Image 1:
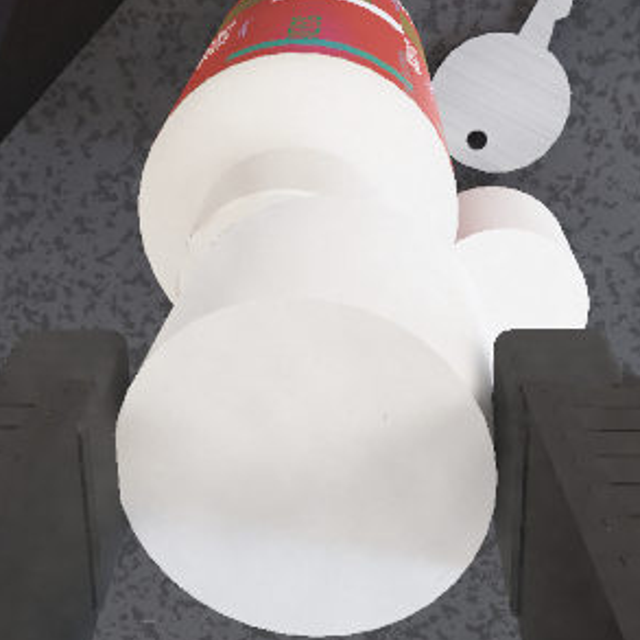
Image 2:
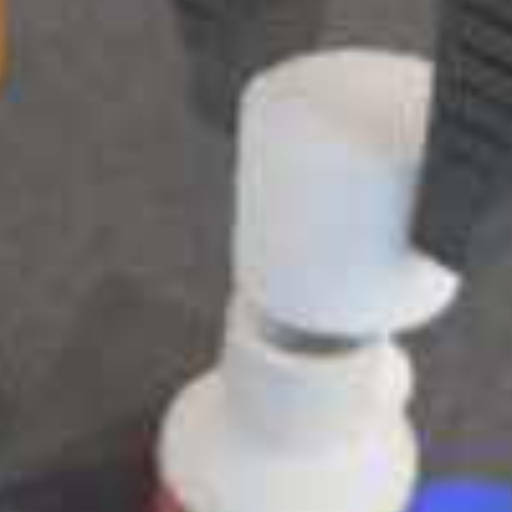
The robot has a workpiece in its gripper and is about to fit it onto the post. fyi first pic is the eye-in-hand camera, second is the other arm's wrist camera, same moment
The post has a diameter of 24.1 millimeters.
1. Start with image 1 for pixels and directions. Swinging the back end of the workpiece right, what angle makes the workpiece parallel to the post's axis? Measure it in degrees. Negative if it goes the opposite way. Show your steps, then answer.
Leading end at (331,343)
20 mm back along its center line: (308,442)
If it were straight, that would be at (326,442)
The difference has a component of 17.7 px left
At about 11.88 px/mm, that's 17.7 / 11.88 = 1.5 mm
Its back end leans asin(1.5 / 20) = 4° that way, so its leading end points right
So: +4
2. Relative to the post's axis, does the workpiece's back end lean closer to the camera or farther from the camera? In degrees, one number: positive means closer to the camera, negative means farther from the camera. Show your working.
If it were straight, the workpiece would be seen about 25° from end-on
It's seen about 25° from end-on
Its back end leans 25 - 25 = 0°
So: 0
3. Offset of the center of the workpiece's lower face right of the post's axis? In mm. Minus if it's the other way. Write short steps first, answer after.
Leading end at (331,343), post at (285,297)
Gap along the axis ≈ 11.3 mm
Pushed straight on, it lands at (333,299)
Its miss has a component of 47.9 px right
Scale that way ≈ 9.27 px/mm
Offset = 47.9 / 9.27 = 5.2 mm
So: +5.2
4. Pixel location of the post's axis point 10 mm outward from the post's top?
(280,335)
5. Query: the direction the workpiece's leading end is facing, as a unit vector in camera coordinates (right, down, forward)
[0.14, -0.34, 0.93]
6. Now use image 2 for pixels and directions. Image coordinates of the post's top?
(309,315)
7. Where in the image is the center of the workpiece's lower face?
(344,271)
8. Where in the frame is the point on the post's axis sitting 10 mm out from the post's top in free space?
(318,260)
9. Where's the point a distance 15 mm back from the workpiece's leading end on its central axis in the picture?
(354,177)
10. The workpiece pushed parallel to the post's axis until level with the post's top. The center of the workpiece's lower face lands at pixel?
(333,333)
